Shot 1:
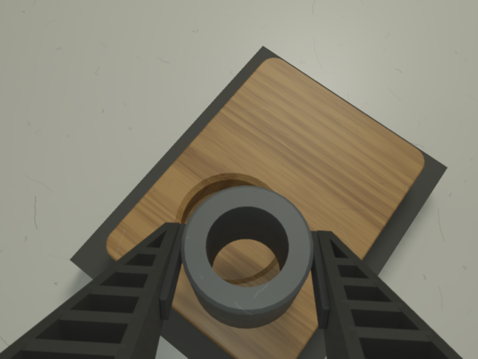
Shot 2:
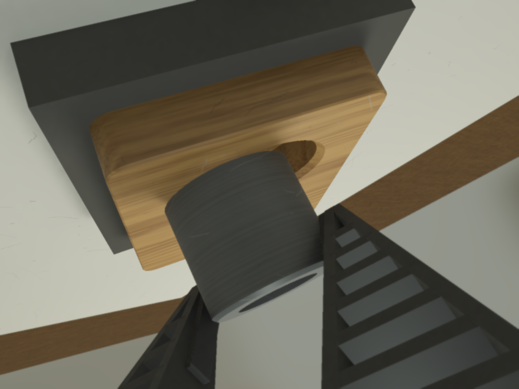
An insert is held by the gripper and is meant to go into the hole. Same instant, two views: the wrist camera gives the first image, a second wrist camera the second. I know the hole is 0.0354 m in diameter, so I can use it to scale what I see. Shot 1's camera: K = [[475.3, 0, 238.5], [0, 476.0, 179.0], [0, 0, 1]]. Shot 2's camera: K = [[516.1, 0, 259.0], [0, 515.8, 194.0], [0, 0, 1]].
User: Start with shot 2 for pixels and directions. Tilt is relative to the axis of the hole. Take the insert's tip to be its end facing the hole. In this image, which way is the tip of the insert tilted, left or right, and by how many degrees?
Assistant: Left, 4 degrees
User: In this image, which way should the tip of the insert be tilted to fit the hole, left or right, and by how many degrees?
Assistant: Right, 4 degrees
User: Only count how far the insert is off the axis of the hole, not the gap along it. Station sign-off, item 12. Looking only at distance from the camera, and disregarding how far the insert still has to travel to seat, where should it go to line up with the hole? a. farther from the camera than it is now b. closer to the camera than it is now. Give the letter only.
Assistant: a
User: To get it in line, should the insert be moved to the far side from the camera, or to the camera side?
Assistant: To the far side from the camera, 13 mm.
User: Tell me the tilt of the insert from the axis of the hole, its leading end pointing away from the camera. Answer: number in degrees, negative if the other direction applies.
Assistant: -2
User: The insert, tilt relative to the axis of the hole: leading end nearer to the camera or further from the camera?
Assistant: nearer
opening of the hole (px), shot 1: x=232, y=226
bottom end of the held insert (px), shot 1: x=245, y=271
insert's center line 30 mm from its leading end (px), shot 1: x=247, y=246
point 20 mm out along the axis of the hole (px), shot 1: x=234, y=209
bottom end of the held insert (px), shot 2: x=226, y=186
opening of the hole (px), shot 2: x=263, y=176
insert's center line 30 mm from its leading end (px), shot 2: x=276, y=289
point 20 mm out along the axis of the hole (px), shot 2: x=289, y=238
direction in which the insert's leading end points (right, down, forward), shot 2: [-0.43, -0.86, 0.26]
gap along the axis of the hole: 3 mm
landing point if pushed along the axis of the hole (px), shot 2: x=222, y=176
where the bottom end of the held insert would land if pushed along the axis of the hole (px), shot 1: x=245, y=273
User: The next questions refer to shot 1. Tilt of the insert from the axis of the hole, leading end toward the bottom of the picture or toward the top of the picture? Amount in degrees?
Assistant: down, 3 deg
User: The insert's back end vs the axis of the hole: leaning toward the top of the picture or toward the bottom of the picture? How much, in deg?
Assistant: up, 3 deg
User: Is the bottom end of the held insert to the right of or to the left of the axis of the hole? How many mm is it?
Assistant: right, 4 mm
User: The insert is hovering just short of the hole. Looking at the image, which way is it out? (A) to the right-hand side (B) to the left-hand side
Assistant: A
